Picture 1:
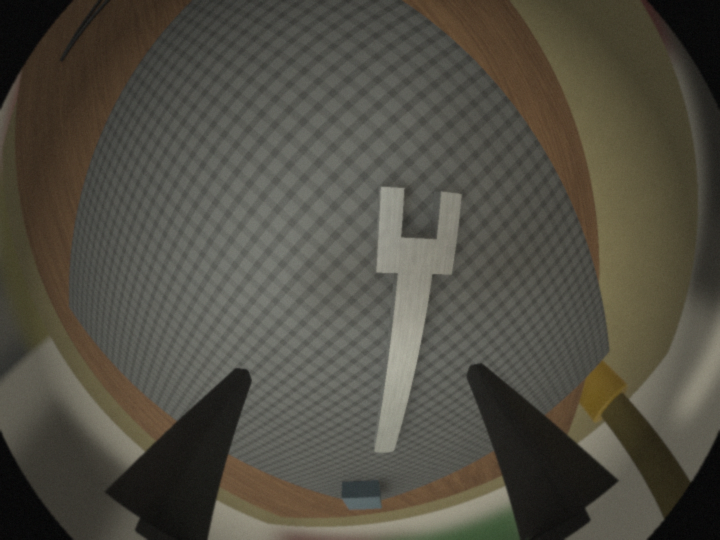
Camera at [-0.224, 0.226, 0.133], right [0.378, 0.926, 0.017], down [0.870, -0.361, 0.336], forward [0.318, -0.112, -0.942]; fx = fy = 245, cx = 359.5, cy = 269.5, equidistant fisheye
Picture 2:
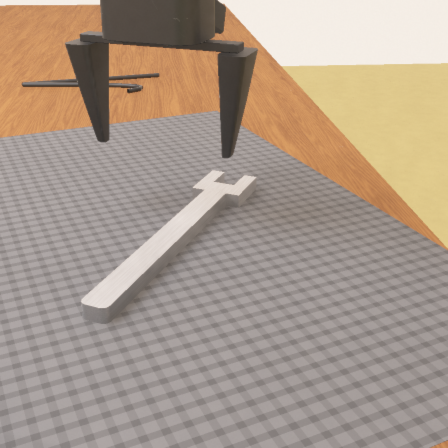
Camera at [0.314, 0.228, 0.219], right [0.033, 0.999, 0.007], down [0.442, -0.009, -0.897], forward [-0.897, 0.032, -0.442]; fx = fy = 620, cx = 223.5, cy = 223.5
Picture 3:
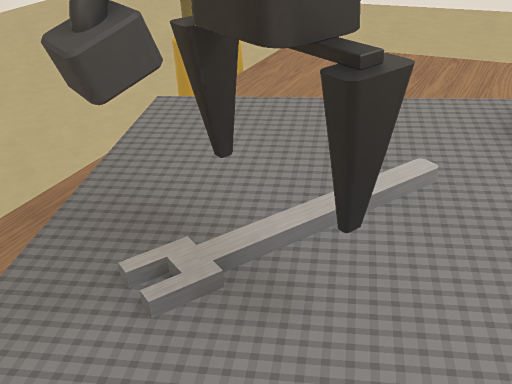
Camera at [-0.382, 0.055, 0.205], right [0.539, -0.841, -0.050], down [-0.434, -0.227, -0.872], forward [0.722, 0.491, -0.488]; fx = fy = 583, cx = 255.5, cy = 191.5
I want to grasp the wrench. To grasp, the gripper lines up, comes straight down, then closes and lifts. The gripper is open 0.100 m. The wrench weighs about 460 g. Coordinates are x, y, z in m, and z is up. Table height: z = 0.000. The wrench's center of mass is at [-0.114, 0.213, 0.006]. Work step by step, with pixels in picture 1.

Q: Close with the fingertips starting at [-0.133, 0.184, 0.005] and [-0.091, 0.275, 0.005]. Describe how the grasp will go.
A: Open fingertips: [350, 348] and [488, 344]
Their height above the table: 0.005 m
Way in: clear.
The fingers overlap it by 0.006 m from their tips.
Width at the pads: 0.019 m
Once gripped, the pads press on it head-on.
Weight: about 460 g
Center of mass: [401, 355], 0.005 m horizontally from the middle of where it's gripped
The pads can hold that.
Answer: It's held firmly, and lifts cleanly.
